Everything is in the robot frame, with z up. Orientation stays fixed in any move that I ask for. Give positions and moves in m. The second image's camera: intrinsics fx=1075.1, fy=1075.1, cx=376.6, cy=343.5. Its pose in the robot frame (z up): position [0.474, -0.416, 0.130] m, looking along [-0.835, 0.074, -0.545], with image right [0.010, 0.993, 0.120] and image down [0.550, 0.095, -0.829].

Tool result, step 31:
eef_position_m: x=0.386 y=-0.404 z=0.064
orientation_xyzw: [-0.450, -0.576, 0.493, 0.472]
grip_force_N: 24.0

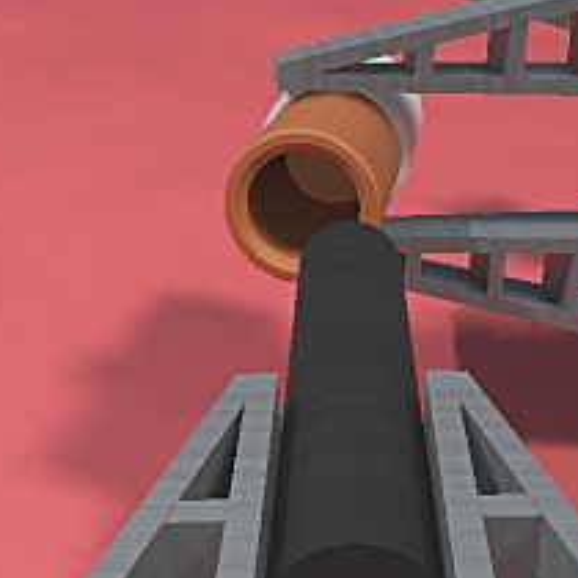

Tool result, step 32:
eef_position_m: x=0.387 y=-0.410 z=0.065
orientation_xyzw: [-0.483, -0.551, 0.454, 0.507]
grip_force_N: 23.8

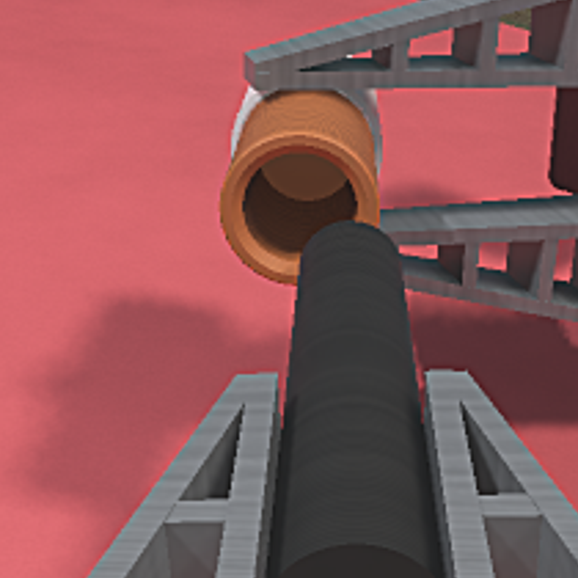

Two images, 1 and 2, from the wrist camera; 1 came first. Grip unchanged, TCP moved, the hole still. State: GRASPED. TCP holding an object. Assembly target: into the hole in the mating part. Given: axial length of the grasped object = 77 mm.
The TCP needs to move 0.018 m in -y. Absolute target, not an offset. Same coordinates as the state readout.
x=0.387 y=-0.428 z=0.065
